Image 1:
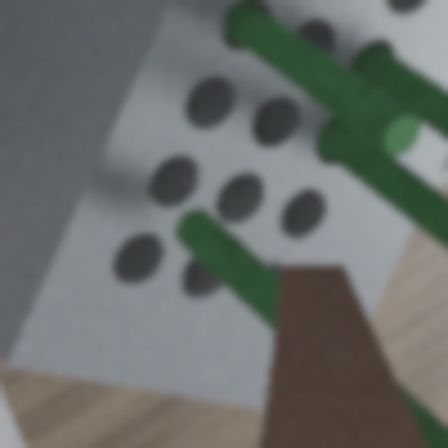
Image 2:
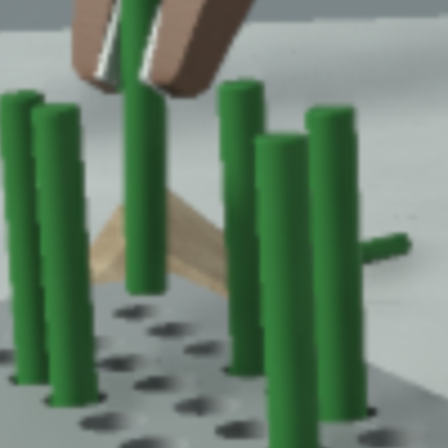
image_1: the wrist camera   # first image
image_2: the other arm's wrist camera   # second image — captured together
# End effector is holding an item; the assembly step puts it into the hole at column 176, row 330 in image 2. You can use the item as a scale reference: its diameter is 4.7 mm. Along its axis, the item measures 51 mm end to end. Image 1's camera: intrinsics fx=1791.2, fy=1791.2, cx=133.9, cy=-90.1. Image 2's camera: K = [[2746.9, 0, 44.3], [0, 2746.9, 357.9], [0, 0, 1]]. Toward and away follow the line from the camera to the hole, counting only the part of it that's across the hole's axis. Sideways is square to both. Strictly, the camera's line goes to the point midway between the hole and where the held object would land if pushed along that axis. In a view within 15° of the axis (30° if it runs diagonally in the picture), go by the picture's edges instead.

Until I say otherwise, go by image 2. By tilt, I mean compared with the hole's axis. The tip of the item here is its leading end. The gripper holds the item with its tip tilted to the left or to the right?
The tip is tilted to the left.
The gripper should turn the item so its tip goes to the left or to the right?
So the tip goes to the right.
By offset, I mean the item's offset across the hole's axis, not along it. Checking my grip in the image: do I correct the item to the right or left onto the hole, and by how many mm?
Right, 3.0 mm
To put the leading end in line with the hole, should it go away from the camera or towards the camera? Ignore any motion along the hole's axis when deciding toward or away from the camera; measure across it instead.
Towards
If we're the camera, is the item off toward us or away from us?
away from us
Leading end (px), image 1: (192, 226)
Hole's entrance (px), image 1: (174, 181)
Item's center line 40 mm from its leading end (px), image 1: (401, 418)
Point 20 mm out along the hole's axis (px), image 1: (269, 269)
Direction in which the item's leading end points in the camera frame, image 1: [-0.44, -0.28, 0.85]
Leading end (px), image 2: (146, 292)
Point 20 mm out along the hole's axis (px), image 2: (166, 144)
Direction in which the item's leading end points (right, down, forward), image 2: [0.02, 0.97, 0.26]
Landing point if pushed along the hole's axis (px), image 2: (148, 326)
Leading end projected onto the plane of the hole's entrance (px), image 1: (176, 210)
